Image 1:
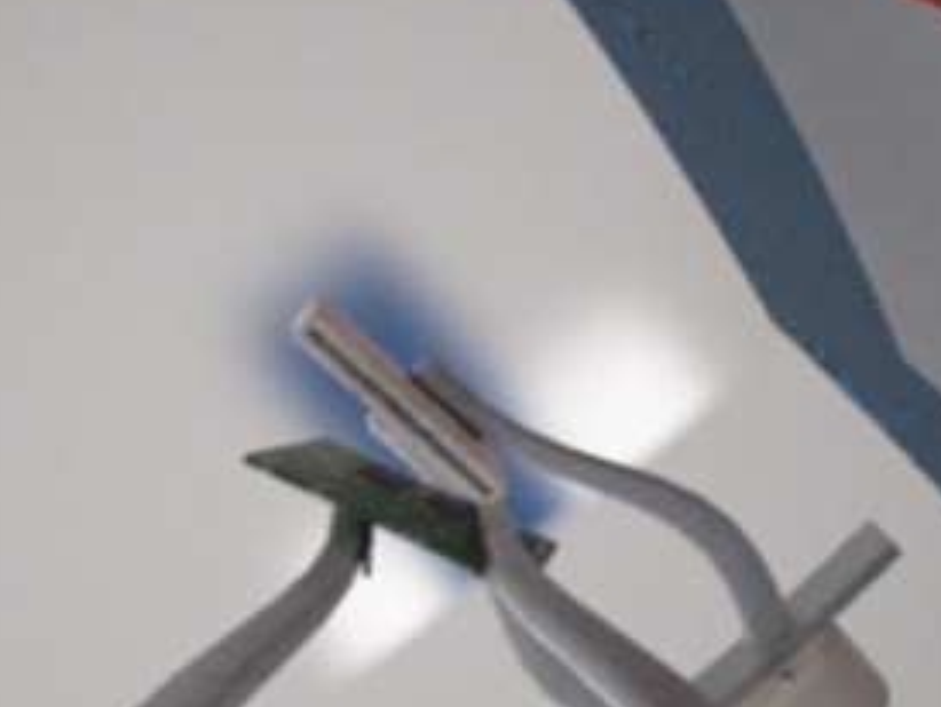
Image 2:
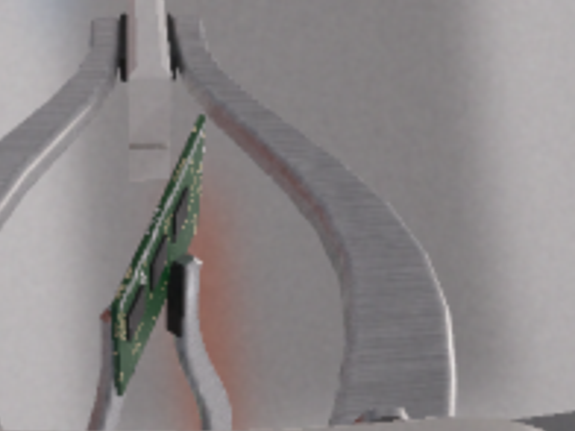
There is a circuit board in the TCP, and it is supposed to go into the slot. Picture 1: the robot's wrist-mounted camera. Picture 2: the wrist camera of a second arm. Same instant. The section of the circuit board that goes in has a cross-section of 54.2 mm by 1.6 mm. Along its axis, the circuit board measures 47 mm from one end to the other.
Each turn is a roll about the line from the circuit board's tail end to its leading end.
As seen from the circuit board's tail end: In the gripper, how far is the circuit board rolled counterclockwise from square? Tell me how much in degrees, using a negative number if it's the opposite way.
-23.0
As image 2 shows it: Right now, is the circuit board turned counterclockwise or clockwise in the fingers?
Counterclockwise
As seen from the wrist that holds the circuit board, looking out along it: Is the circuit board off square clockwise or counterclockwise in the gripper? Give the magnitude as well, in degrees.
Clockwise, 23.0°
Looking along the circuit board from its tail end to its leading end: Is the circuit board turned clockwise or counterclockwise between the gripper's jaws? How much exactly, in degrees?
Clockwise, 23.0°
